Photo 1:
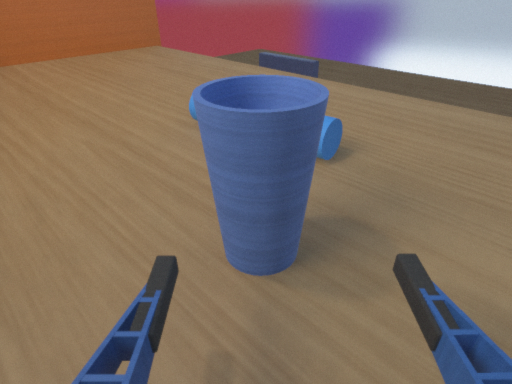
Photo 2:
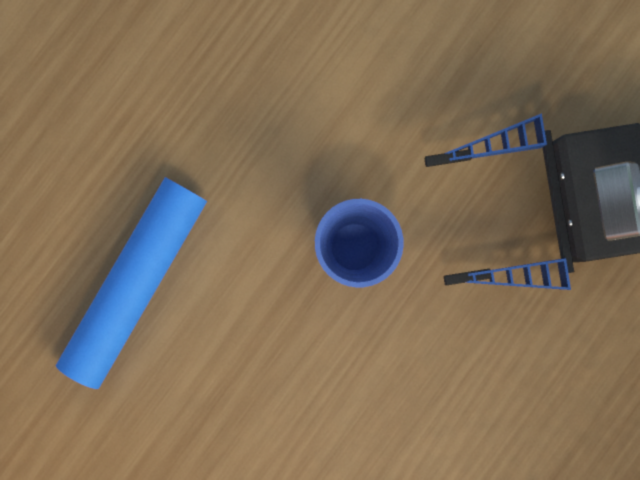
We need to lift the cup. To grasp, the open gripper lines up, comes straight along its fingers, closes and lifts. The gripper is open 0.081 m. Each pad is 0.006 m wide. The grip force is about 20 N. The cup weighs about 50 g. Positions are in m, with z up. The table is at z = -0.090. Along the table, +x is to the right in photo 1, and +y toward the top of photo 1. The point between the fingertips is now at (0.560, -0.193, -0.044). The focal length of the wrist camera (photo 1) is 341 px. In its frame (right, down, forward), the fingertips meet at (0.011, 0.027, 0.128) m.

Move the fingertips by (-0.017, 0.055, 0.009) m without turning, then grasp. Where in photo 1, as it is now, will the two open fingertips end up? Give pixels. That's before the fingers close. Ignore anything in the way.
(162, 172) and (324, 171)

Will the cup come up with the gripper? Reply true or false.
true

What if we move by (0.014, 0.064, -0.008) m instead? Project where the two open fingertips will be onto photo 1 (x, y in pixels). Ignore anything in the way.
(228, 191) and (376, 189)

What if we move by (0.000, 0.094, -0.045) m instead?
(213, 215) and (332, 214)

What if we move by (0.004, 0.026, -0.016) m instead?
(202, 249) and (376, 248)

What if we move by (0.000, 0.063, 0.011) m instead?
(199, 161) and (355, 160)

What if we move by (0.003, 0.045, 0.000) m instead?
(201, 198) and (367, 196)

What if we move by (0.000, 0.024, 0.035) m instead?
(178, 150) and (390, 148)

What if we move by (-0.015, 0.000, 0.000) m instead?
(137, 263) and (353, 262)
